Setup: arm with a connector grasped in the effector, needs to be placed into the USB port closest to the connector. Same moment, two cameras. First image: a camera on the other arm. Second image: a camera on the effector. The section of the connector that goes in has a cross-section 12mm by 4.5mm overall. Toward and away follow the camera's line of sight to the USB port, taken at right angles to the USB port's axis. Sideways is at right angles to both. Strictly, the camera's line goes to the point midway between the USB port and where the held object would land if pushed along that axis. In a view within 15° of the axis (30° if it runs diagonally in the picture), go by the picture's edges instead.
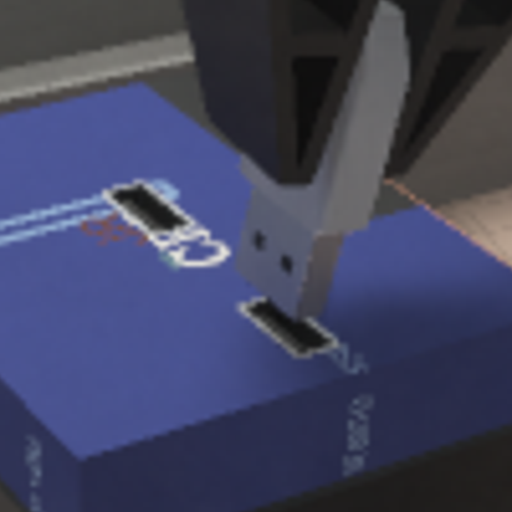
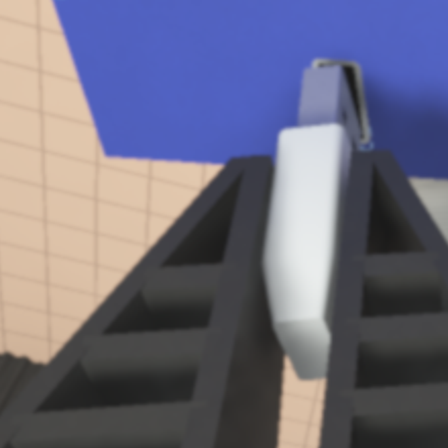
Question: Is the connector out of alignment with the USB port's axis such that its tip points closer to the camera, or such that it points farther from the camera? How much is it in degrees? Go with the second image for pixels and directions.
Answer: 1.3° closer

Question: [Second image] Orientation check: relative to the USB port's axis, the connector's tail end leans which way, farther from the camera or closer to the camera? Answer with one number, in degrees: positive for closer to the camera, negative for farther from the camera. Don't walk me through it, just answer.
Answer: -1.3

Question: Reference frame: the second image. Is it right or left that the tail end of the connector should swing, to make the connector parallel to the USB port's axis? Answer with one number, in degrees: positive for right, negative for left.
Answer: -11.0

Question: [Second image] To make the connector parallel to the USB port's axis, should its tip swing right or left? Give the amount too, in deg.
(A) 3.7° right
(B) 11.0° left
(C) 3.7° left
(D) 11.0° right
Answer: D

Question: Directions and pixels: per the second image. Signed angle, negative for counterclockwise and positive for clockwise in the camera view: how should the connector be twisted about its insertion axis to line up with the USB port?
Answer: 5.1°

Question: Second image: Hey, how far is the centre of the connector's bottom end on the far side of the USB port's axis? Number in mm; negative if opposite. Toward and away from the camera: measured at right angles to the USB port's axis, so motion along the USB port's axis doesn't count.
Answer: -2.4

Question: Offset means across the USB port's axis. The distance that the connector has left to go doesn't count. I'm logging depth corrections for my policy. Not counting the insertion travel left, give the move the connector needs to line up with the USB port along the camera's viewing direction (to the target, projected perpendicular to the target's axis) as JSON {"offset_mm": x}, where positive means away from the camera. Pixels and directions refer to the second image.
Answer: {"offset_mm": 2.4}

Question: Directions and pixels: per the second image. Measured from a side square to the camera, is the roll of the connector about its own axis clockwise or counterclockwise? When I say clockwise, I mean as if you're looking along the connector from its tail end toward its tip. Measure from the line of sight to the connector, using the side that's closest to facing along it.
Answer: Counterclockwise

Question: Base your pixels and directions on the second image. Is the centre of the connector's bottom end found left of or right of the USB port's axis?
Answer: Left

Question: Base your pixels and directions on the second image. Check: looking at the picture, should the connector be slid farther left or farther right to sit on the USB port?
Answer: Farther right

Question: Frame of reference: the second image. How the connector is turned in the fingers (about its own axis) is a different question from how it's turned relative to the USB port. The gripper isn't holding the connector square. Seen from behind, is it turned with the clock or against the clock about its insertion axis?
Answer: It's turned against the clock.

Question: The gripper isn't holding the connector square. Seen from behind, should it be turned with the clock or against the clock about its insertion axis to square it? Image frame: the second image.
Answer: It should be turned with the clock.
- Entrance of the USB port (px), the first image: (288, 325)
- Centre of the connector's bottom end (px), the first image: (277, 292)
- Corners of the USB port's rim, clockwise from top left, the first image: (243, 307), (277, 297), (334, 344), (299, 354)
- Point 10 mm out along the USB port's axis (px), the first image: (291, 248)
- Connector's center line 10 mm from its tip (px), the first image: (297, 216)
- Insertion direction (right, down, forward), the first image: [-0.01, 0.81, 0.58]
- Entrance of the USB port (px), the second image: (341, 102)
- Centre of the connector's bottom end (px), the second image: (333, 100)
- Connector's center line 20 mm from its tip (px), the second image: (322, 223)
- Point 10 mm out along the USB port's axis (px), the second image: (321, 153)
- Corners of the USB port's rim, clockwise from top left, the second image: (317, 62), (354, 65), (364, 139), (329, 137)
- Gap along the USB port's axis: 3.0 mm
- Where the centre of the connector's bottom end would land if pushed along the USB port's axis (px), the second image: (339, 86)
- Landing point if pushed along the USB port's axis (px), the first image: (276, 315)

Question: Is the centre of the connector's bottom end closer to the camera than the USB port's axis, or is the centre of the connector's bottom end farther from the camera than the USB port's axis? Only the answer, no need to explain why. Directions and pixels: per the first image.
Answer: Farther

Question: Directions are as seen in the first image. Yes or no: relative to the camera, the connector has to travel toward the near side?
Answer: Yes
